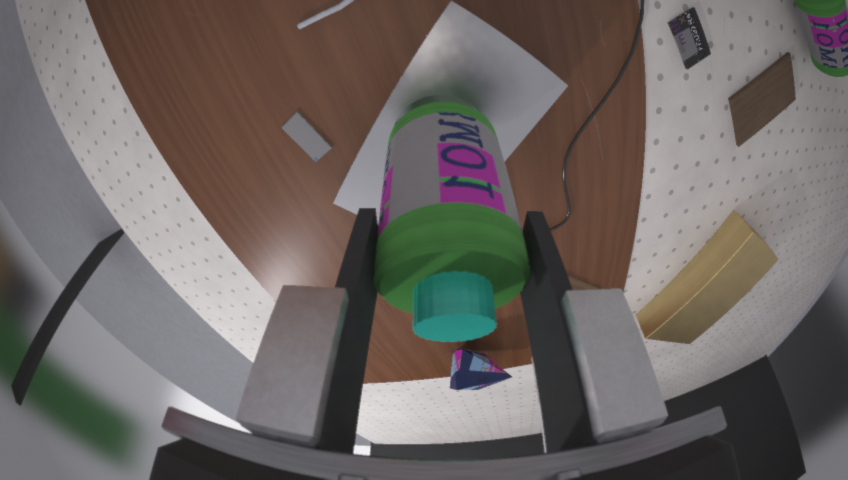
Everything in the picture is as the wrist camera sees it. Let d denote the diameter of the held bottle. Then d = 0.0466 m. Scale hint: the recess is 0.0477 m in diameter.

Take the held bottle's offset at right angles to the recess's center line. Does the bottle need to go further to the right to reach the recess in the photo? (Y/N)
N
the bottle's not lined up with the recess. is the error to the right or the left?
to the right
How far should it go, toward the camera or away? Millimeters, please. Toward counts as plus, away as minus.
-5.7 mm
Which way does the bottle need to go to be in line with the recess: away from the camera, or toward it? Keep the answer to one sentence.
It needs to go away from the camera.
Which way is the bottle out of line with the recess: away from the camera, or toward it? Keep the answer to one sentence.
It is out of line toward the camera.
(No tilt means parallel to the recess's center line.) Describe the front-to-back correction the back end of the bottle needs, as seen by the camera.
Leaning toward the camera
